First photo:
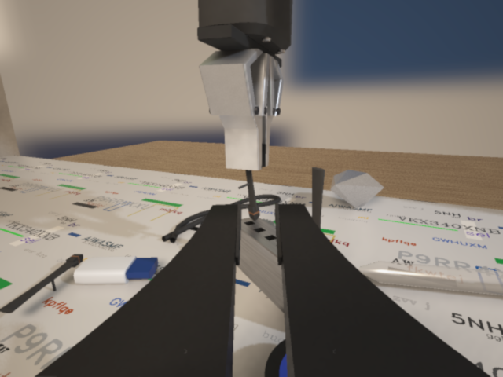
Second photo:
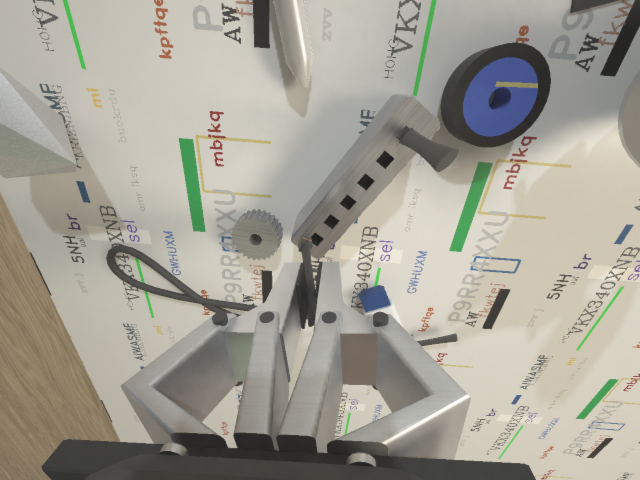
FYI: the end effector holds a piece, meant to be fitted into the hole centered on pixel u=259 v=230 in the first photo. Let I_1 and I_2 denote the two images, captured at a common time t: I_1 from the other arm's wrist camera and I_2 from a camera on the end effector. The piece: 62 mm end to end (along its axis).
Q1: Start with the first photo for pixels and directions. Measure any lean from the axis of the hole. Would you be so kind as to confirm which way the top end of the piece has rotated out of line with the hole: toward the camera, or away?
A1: Toward
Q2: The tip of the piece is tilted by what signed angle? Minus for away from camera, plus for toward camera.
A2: -6°
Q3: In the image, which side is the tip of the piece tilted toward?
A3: Right
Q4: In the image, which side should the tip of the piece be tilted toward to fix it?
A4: Left
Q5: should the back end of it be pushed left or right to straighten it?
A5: right
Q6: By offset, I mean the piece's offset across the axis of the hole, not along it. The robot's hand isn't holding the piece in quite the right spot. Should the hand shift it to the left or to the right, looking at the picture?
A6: It should shift it to the right.
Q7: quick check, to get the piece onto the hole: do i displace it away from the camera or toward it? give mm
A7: toward the camera, 18 mm
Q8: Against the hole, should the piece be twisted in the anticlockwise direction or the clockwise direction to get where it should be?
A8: clockwise
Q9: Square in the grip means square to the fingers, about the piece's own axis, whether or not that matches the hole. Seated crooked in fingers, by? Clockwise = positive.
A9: +31°
